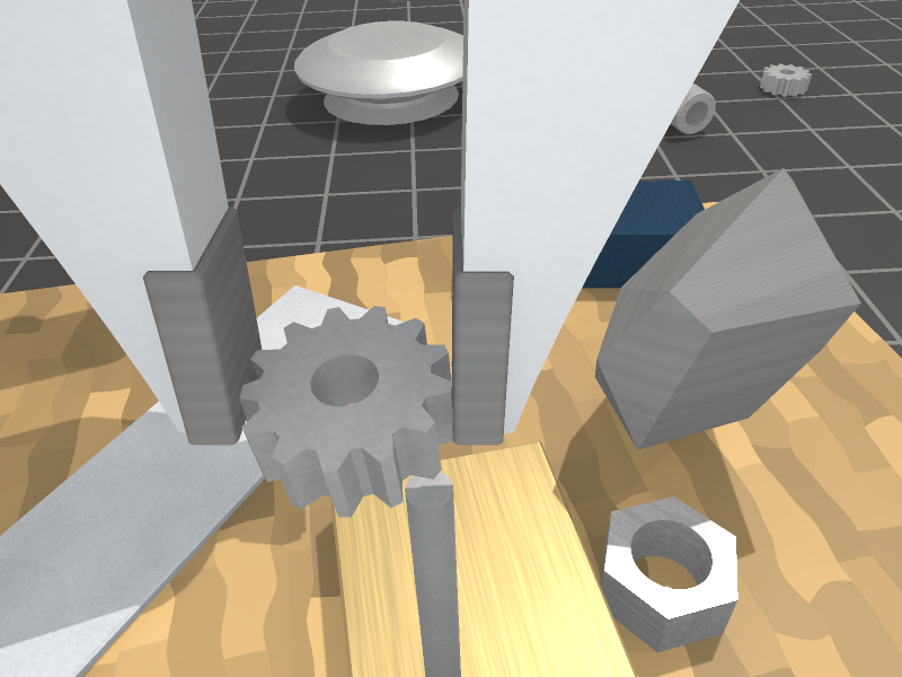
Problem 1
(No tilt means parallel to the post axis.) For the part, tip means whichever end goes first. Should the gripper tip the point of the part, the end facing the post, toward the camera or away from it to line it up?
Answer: Toward the camera

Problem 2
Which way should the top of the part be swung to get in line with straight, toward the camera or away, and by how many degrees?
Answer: Away from the camera, 5°

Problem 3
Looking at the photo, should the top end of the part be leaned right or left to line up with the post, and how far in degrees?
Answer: Right, 3°

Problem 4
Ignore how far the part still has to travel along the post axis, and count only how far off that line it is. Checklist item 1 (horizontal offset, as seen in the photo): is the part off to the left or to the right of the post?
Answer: Left
